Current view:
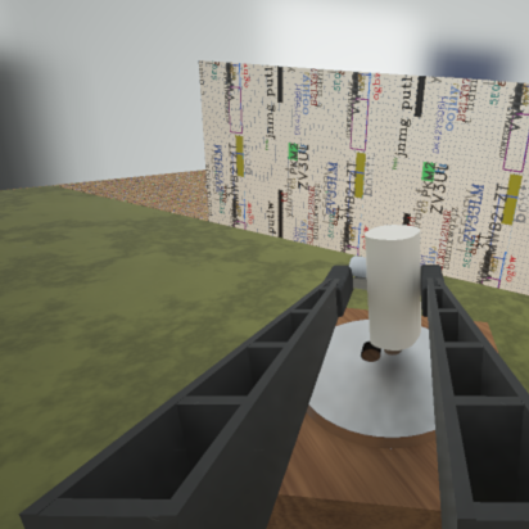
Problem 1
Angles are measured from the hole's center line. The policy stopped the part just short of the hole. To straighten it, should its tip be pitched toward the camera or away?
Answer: Its tip should be pitched away from the camera.

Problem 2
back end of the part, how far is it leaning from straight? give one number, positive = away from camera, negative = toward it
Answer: +2°

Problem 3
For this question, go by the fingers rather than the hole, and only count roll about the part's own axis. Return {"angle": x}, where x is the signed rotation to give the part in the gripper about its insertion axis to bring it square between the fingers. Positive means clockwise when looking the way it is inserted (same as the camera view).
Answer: {"angle": -20}

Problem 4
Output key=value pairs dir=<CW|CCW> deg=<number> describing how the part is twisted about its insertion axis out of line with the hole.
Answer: dir=CW deg=20

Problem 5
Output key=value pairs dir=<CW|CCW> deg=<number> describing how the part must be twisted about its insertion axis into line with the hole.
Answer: dir=CCW deg=20

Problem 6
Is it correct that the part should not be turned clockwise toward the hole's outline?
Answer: Yes

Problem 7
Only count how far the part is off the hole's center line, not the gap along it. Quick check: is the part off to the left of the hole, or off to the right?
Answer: It's off to the right.

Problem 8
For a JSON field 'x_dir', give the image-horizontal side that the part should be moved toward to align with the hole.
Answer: left

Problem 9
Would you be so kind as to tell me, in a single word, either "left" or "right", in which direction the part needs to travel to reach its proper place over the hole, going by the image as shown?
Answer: left

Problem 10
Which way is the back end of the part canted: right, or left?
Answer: It's canted left.
